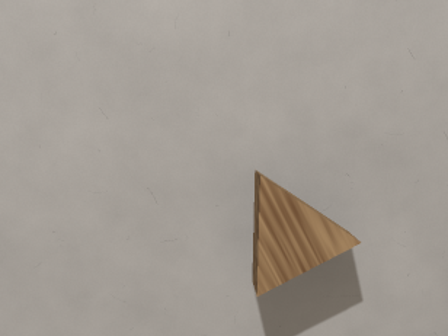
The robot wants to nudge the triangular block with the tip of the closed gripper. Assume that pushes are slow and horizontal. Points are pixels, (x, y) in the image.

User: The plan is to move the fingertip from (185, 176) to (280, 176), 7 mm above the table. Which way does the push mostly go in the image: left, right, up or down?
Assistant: right

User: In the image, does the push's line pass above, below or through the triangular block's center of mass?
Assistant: Above it

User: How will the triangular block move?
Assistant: It slides, and turns clockwise by about 30° (seen from above).
